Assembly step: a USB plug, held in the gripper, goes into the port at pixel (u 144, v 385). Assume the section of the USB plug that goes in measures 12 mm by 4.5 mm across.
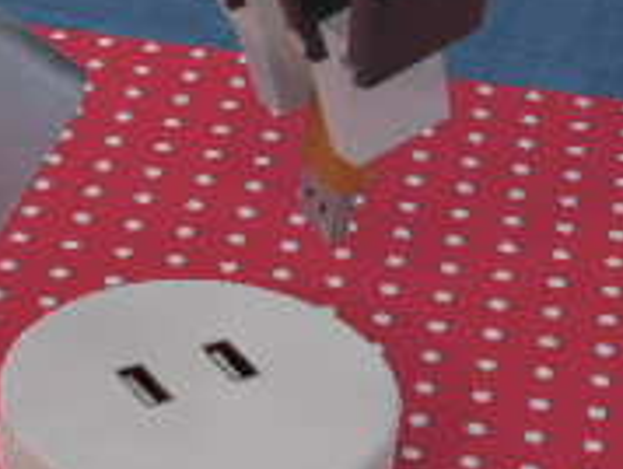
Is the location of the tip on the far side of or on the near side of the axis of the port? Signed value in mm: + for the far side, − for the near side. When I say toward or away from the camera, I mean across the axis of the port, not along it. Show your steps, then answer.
Tip at (321, 222), port at (144, 385)
Gap along the axis ≈ 24.5 mm
Pushed straight in, it lands at (309, 331)
Its miss has a component of 66.2 px to the far side
Scale that way ≈ 2.94 px/mm
Offset = 66.2 / 2.94 = 22.5 mm
So: 22.5
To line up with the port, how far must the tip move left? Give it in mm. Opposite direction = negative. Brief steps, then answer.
Tip at (321, 222), port at (144, 385)
Gap along the axis ≈ 24.5 mm
Pushed straight in, it lands at (309, 331)
Its miss has a component of 160.4 px right
Scale that way ≈ 5.22 px/mm
Offset = 160.4 / 5.22 = 30.7 mm
So: 30.7
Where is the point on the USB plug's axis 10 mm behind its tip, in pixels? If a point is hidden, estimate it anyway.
(330, 179)
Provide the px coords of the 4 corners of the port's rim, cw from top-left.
(116, 371), (139, 365), (172, 399), (149, 405)
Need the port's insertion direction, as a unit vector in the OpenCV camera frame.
[-0.02, 0.75, 0.67]
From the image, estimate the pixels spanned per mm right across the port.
5.3
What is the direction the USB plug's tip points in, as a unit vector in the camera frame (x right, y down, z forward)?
[-0.08, 0.66, 0.75]
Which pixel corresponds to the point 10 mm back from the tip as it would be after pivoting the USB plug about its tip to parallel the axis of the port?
(326, 175)
